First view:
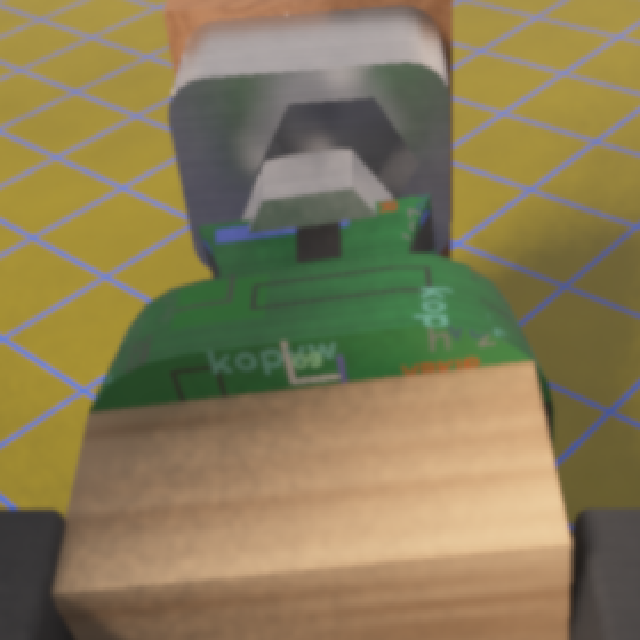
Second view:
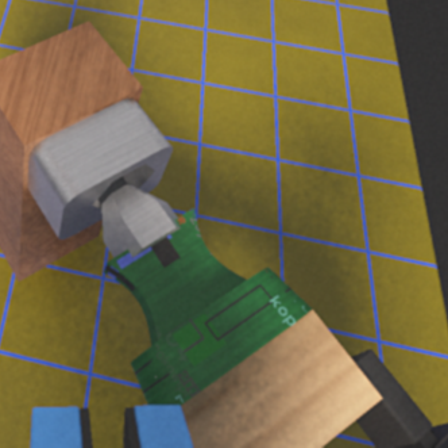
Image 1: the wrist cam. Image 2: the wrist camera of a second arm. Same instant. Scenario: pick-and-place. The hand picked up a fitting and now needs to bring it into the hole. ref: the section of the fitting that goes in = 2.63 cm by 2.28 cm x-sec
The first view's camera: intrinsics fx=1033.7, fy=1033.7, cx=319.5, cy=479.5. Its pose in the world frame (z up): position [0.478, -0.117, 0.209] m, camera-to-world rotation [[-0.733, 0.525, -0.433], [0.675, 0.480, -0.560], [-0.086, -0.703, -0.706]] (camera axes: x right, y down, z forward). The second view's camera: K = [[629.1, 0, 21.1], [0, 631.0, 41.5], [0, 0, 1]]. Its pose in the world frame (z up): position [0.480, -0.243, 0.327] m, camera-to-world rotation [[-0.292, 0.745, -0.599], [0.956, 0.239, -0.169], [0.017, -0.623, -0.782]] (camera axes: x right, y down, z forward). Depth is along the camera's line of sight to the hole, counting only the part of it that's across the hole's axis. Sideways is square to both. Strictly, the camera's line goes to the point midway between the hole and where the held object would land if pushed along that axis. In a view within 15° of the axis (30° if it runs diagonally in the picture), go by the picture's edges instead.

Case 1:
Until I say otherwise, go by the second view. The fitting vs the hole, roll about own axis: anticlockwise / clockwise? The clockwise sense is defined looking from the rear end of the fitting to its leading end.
Anticlockwise
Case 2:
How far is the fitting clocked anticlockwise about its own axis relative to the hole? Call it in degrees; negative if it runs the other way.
4
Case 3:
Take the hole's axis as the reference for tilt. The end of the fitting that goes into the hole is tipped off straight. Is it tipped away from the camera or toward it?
toward
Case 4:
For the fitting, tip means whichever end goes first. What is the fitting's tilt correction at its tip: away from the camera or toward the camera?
The tip needs 3° away from the camera.
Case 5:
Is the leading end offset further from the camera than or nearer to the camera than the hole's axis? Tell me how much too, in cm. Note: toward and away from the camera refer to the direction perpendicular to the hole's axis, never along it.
0.07 cm further
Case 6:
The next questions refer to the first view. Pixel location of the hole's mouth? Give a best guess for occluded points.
(336, 168)
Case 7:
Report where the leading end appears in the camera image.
(319, 182)
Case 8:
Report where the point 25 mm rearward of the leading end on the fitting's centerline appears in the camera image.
(319, 275)
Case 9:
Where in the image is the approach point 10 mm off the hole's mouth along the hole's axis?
(336, 200)
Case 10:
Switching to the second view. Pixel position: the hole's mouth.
(124, 187)
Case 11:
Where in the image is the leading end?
(117, 195)
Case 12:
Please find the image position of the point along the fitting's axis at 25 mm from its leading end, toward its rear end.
(161, 258)
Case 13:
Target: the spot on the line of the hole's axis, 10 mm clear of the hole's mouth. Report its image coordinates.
(141, 211)
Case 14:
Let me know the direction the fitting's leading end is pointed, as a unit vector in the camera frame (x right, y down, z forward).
[-0.50, -0.71, 0.49]
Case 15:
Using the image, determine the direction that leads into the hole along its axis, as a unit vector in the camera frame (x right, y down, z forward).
[-0.49, -0.69, 0.54]
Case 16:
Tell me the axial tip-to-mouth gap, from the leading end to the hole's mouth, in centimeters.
0.05
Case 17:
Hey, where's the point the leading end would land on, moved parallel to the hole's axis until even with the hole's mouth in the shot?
(116, 194)
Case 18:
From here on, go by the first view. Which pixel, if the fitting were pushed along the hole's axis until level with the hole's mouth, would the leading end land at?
(319, 180)
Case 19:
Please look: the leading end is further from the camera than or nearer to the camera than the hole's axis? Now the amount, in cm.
0.22 cm further
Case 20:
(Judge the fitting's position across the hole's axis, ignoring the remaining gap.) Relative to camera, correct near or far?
Near
